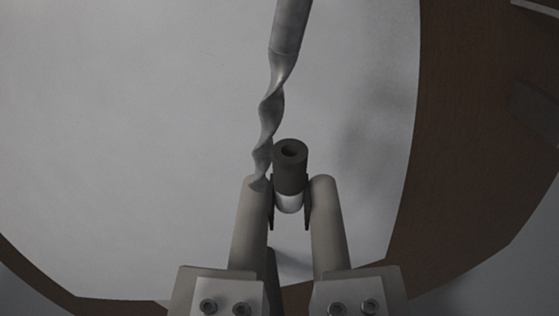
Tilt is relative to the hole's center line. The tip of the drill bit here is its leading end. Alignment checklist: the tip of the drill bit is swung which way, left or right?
left
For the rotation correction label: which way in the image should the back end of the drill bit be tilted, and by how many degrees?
Left, 11°
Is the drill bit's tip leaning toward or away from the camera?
It's leaning away from the camera.
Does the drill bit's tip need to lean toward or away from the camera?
It needs to lean toward the camera.
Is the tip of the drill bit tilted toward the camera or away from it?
away
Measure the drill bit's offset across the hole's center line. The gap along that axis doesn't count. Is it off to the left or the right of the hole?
left
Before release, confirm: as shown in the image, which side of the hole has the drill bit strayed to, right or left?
Left
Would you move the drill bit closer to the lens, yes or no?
No
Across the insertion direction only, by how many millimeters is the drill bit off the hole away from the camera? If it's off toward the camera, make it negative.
-18.8 mm
